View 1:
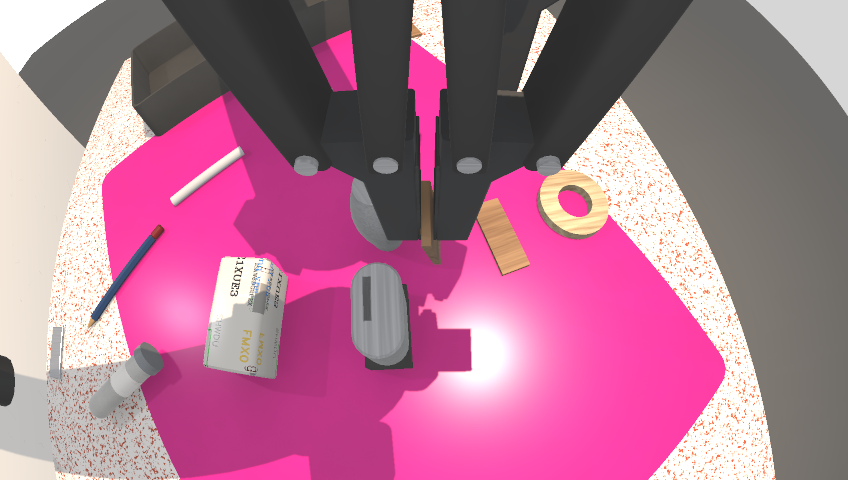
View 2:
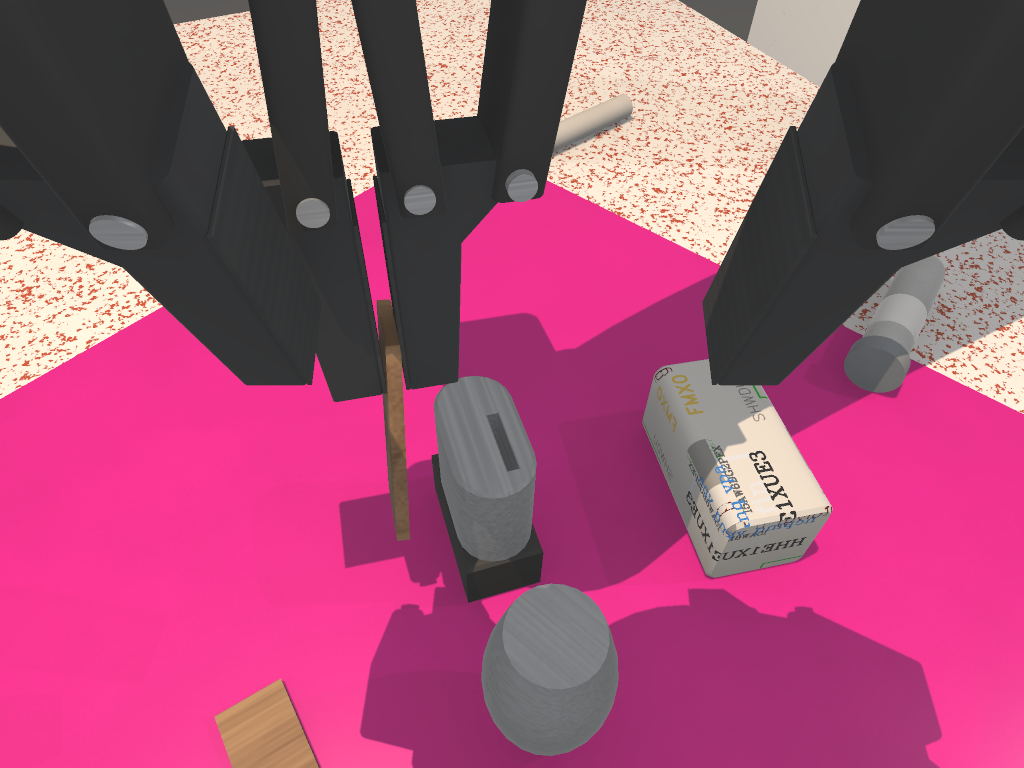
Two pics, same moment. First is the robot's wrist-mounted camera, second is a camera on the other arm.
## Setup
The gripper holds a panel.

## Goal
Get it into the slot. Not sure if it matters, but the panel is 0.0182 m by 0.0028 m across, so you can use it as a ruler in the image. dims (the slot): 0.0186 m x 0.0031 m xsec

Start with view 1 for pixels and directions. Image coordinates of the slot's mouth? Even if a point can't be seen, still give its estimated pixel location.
(366, 298)
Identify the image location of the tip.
(437, 241)
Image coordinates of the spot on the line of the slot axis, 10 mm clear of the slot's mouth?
(362, 291)
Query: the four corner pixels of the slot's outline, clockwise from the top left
(362, 276), (370, 276), (371, 320), (363, 320)
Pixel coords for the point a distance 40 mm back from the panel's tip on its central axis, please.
(428, 219)
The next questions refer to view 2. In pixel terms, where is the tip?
(398, 511)
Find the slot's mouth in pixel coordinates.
(502, 440)
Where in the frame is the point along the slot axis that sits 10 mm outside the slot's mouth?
(502, 416)
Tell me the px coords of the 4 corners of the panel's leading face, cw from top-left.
(388, 485), (400, 483), (410, 539), (397, 541)
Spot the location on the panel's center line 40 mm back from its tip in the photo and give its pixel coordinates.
(390, 358)
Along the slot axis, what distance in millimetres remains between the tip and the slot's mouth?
9.5 mm
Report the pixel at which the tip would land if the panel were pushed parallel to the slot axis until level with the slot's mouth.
(402, 532)
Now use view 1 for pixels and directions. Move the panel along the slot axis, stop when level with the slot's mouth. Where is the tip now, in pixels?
(436, 251)
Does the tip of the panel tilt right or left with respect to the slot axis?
Right
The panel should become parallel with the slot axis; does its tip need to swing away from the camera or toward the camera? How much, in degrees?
Toward, 13 deg
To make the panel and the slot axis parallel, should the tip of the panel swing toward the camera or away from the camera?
Toward
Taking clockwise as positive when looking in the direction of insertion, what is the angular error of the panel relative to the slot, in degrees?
4°
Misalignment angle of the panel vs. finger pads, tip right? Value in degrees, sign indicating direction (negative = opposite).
5
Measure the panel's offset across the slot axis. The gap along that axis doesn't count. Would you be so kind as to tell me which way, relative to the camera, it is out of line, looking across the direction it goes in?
Away from the camera
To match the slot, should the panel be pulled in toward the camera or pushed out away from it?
Pulled in
